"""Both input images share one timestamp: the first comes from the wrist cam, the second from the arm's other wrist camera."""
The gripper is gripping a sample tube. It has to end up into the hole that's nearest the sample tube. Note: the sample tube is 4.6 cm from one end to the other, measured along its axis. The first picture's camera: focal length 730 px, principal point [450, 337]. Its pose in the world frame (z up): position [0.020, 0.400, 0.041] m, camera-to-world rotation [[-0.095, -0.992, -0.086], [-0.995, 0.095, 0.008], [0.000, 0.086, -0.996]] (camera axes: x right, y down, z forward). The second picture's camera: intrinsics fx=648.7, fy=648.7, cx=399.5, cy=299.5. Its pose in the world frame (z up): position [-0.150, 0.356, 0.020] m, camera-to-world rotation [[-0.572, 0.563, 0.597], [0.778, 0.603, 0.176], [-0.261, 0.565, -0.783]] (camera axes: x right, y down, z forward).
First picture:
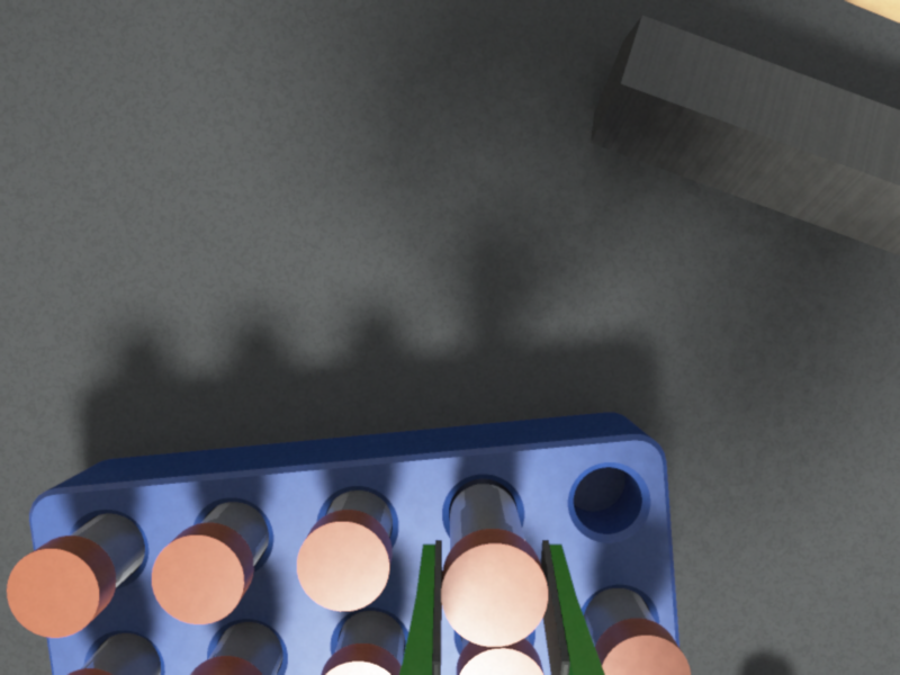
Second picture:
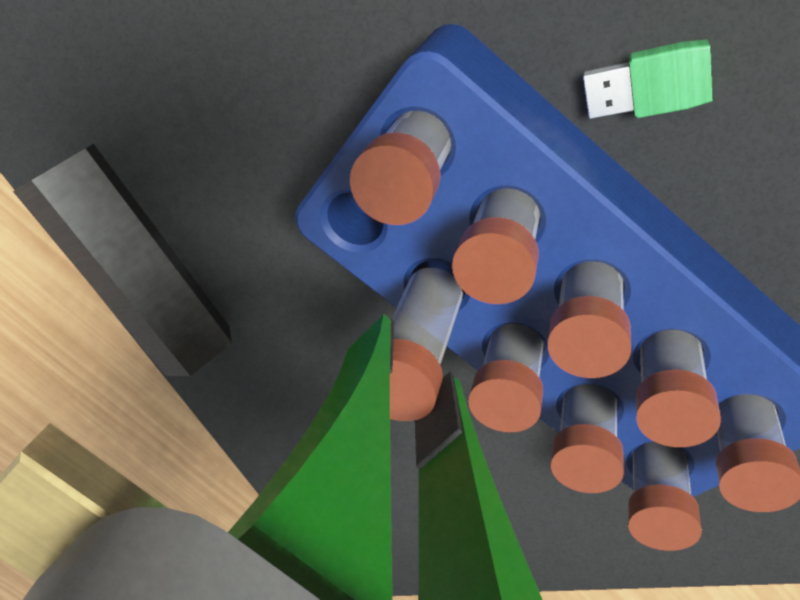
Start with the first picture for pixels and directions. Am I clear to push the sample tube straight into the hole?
Yes. It's lined up and straight, so guide it straight in.

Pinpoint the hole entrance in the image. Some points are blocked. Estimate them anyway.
[483, 514]

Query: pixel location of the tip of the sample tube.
[483, 515]

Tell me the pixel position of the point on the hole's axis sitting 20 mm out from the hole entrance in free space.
[487, 543]

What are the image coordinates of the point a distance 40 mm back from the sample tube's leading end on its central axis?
[492, 582]

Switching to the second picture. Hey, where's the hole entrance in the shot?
[436, 287]

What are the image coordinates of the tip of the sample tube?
[435, 289]

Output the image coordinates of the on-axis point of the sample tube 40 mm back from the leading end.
[401, 376]

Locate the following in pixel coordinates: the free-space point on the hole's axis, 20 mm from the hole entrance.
[421, 326]

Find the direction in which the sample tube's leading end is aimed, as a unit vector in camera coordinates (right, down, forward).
[0.26, -0.56, 0.78]

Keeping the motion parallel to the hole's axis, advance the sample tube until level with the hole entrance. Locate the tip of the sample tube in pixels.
[436, 287]

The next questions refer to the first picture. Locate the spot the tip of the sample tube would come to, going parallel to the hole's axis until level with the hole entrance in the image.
[483, 514]
